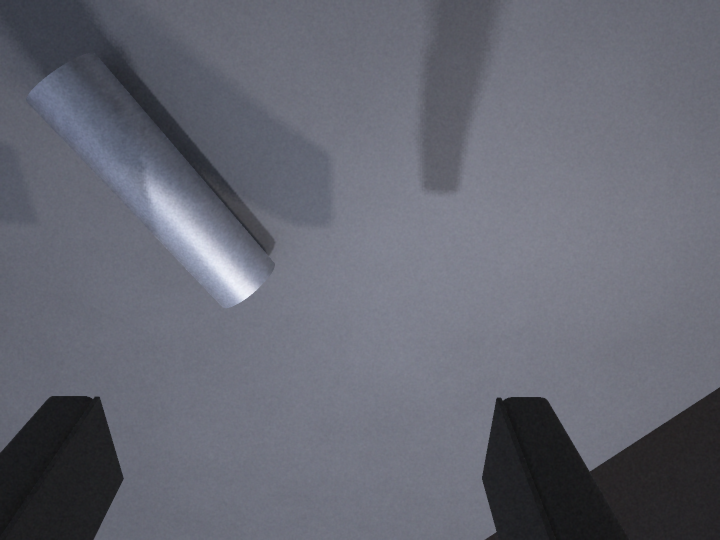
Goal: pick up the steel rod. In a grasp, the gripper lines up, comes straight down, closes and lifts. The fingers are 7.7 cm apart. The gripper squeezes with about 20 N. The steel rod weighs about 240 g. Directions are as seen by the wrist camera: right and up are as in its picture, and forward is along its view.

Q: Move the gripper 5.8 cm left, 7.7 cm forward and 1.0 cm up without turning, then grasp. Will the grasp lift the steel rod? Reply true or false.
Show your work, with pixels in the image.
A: Open fingertips: (57, 339) and (272, 340)
Their height above the table: 0.9 cm
Way in: clear.
Between the pads: nothing. They close 0.7 cm to the side of it.
Answer: false
